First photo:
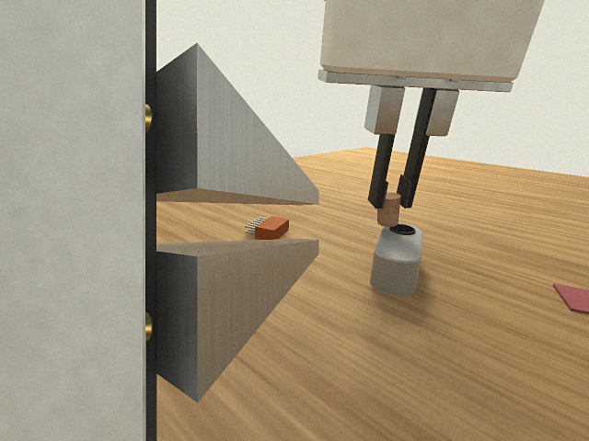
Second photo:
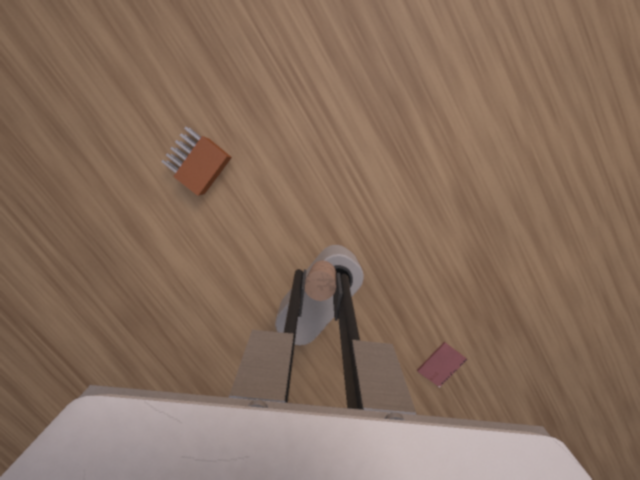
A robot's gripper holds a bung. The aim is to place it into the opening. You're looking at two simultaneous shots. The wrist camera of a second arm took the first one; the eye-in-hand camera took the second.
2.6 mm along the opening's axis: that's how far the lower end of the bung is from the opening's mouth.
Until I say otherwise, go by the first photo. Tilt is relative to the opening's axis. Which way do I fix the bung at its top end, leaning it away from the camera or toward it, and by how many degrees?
Away from the camera, 3°
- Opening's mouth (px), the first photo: (402, 228)
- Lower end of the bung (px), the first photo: (387, 222)
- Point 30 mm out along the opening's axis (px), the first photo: (409, 190)
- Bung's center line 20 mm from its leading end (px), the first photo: (388, 198)
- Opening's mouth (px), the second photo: (338, 280)
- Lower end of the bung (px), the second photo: (322, 272)
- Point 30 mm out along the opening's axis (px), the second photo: (342, 301)
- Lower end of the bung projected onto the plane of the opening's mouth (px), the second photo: (322, 270)
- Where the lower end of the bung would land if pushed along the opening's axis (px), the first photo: (387, 226)
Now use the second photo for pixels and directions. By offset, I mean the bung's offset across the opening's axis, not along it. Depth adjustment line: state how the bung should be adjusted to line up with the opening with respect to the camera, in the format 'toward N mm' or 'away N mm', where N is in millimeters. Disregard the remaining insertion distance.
away 8 mm
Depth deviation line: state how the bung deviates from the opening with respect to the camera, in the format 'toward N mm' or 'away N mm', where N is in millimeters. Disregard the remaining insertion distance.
toward 8 mm
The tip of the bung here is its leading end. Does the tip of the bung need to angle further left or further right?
Further left
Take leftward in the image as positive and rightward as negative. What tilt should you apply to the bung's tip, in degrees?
6°
